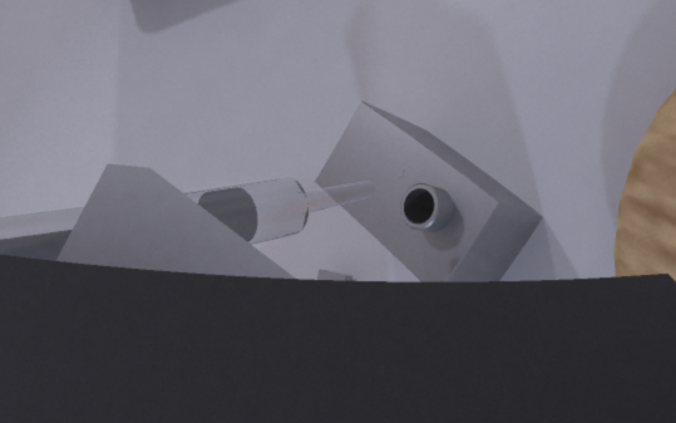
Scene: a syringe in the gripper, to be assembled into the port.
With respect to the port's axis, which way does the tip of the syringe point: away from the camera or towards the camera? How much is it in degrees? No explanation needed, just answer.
towards, 6°
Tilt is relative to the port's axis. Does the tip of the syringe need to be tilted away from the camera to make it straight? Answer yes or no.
yes
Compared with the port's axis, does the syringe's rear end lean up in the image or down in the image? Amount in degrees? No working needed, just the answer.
down, 17°
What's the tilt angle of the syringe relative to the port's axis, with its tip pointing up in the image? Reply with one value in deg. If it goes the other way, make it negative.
17
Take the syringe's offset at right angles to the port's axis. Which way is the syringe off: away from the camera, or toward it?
away
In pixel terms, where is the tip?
(368, 189)
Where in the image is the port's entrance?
(418, 206)
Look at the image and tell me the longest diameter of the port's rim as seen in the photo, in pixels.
36 px
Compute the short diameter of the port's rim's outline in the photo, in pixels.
30 px
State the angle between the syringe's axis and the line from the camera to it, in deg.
42°
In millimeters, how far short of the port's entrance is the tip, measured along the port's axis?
17.3 mm
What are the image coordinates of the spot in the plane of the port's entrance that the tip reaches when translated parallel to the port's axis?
(407, 198)
